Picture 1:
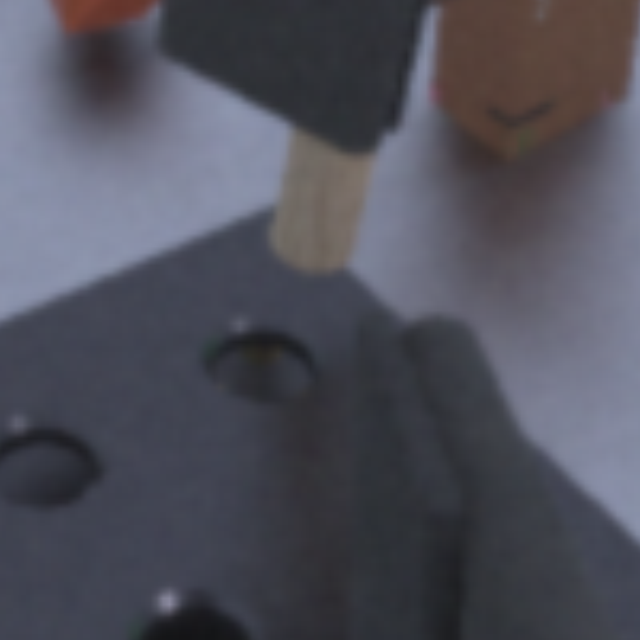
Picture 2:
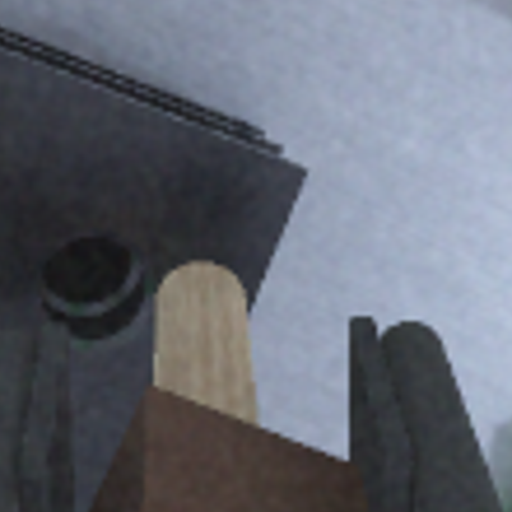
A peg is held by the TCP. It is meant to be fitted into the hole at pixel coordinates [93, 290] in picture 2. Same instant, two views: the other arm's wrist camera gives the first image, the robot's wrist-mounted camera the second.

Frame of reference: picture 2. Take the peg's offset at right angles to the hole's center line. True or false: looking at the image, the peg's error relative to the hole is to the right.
True
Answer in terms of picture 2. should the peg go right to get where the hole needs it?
no
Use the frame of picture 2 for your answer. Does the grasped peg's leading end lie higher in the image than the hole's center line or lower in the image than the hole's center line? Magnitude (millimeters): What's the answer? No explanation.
higher, 0.4 mm
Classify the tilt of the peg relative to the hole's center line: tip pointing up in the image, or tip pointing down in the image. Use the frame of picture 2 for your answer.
up
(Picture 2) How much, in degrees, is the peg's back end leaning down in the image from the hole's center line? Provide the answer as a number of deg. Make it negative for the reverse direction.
9
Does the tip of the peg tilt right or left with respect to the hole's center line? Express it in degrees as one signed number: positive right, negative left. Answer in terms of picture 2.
6
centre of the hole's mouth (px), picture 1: (263, 358)
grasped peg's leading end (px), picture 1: (313, 239)
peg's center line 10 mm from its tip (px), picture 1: (326, 176)
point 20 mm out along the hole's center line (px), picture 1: (272, 208)
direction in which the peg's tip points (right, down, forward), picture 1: [-0.06, 0.71, 0.70]
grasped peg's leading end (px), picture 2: (200, 304)
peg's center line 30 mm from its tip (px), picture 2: (207, 450)
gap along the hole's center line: 8.8 mm
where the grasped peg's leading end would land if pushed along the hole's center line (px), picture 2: (190, 283)
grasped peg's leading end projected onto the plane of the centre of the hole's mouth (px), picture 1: (309, 303)
